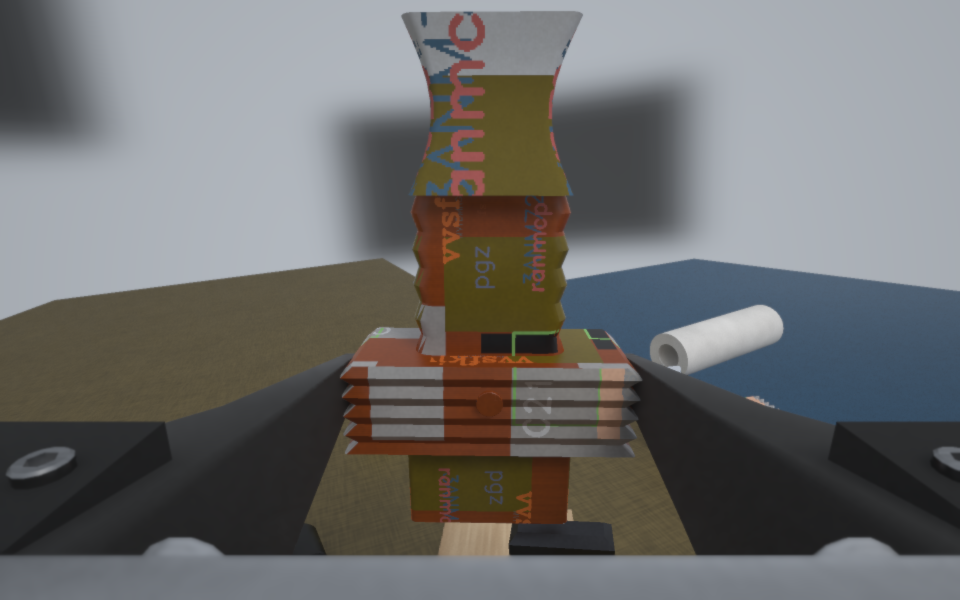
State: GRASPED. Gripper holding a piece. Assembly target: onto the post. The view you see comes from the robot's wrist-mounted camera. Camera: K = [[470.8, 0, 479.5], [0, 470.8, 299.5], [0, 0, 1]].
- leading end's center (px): (488, 495)
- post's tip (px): (560, 527)
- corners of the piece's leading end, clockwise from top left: (422, 469), (555, 471), (567, 525), (410, 523)
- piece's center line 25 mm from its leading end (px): (489, 398)
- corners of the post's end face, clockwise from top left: (519, 518), (603, 522), (604, 536), (517, 532)
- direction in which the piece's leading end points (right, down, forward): [0.00, 0.96, 0.27]
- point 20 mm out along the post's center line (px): (555, 450)
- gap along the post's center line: 9 mm
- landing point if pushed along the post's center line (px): (491, 529)
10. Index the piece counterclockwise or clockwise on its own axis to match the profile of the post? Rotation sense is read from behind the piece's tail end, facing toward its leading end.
clockwise
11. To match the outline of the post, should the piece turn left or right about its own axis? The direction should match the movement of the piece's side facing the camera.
left
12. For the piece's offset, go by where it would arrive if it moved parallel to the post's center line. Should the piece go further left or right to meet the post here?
right
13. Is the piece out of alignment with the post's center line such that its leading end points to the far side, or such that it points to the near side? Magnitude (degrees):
3° to the far side
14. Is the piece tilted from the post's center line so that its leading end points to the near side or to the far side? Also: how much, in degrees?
3° to the far side
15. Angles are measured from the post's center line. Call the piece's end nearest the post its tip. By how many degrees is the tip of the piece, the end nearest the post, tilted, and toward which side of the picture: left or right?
5° to the left
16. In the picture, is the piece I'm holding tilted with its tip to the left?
Yes
